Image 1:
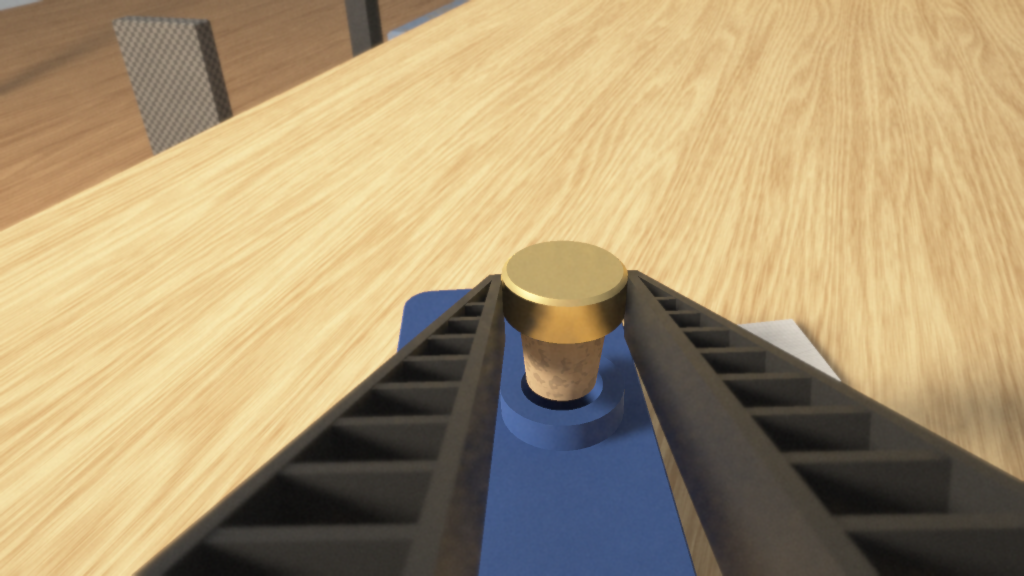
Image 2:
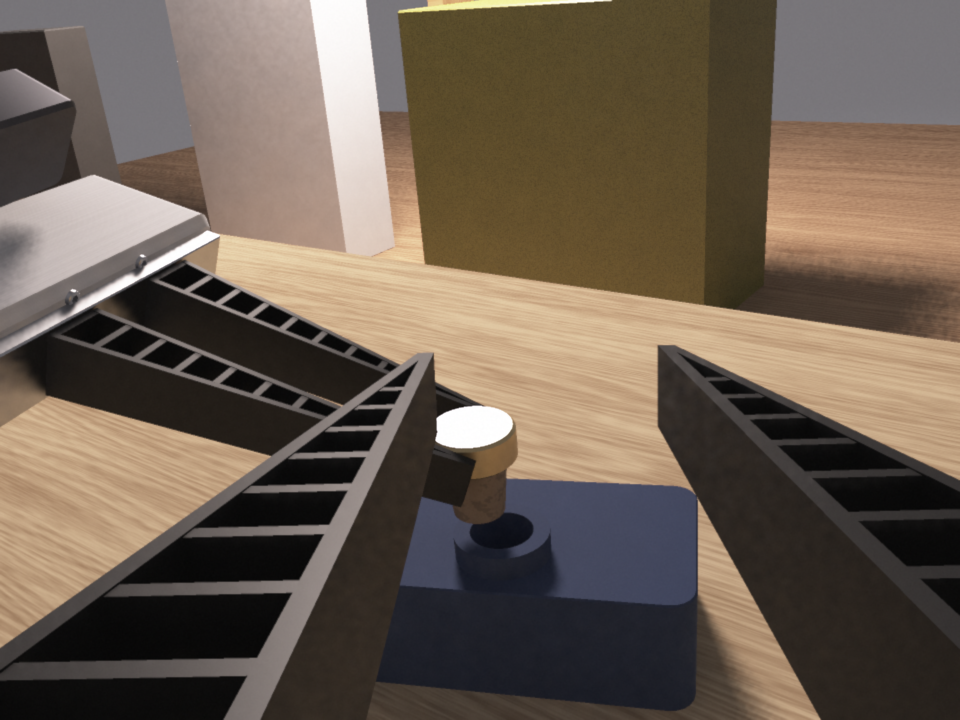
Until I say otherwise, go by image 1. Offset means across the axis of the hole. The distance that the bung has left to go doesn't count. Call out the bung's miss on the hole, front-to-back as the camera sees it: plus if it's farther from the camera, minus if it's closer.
-6.5 mm
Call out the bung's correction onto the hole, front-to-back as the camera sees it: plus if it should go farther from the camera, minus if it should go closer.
+6.5 mm
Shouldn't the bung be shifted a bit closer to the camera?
No
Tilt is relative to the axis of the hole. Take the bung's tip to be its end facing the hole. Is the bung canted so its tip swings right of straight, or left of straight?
Left
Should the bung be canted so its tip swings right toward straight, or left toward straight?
Right
